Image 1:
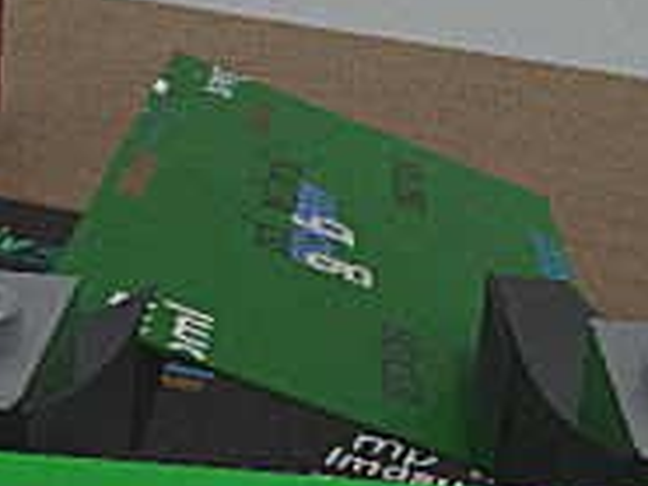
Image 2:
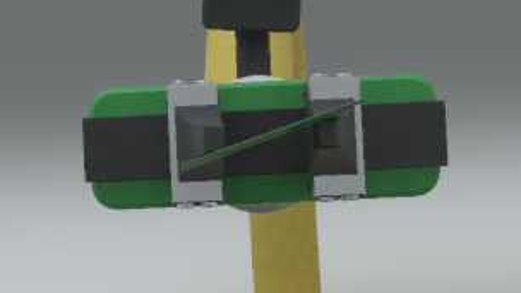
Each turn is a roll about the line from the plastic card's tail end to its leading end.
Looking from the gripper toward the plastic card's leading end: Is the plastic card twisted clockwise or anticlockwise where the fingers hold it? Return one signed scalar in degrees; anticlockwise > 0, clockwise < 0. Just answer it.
-17
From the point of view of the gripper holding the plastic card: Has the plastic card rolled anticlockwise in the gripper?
no
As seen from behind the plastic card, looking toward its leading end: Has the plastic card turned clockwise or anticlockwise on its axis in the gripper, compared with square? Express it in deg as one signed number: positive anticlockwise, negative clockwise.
-17
